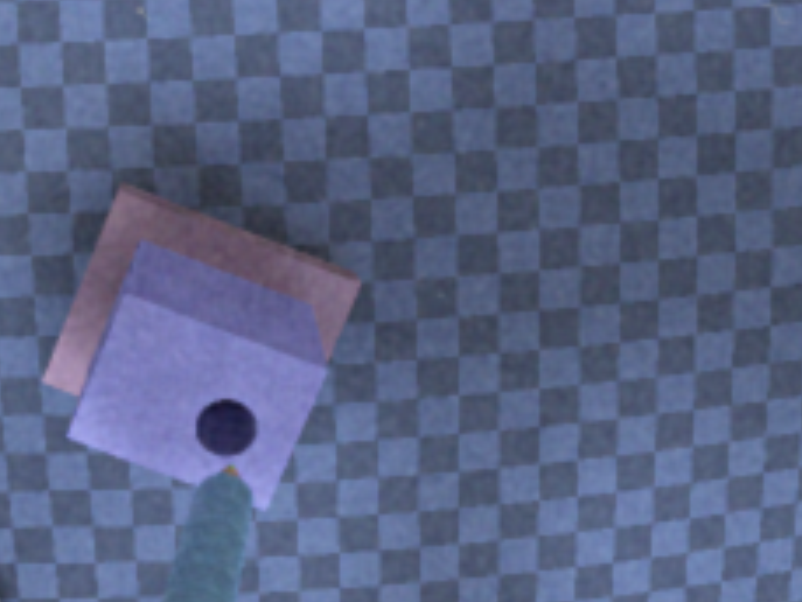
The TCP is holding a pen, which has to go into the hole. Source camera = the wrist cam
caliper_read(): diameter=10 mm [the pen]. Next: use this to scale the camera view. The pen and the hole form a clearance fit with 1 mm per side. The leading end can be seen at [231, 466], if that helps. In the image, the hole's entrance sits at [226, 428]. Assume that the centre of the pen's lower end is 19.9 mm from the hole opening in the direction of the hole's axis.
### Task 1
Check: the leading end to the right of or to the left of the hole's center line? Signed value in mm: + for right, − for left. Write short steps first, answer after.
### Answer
Leading end at [231, 466], hole at [226, 428]
Gap along the axis ≈ 19.9 mm
Pushed straight in, it lands at [231, 428]
Its miss has a component of 4.5 px right
Scale that way ≈ 5.25 px/mm
Offset = 4.5 / 5.25 = 0.9 mm
So: 0.9
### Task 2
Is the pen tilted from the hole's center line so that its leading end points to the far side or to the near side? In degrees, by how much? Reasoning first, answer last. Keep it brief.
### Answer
If it were straight, the pen would be seen about 22° from end-on
It's seen about 20° from end-on
Its rear end leans 22 - 20 = 2° to the near side, so its leading end points to the far side
So: 2° to the far side
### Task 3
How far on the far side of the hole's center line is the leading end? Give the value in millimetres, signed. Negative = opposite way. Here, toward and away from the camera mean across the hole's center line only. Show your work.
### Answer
Leading end at [231, 466], hole at [226, 428]
Gap along the axis ≈ 19.9 mm
Pushed straight in, it lands at [231, 428]
Its miss has a component of 0.8 px to the far side
Scale that way ≈ 4.84 px/mm
Offset = 0.8 / 4.84 = 0.2 mm
So: 0.2
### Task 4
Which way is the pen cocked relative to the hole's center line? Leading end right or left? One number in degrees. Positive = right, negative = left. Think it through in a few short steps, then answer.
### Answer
Leading end at [231, 466]
50 mm back along its center line: [204, 579]
If it were straight, that would be at [234, 590]
The difference has a component of 29.4 px left
At about 6.99 px/mm, that's 29.4 / 6.99 = 4.2 mm
Its rear end leans asin(4.2 / 50) = 5° that way, so its leading end points right
So: 5
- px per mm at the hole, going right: 5.3
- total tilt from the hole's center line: 5°
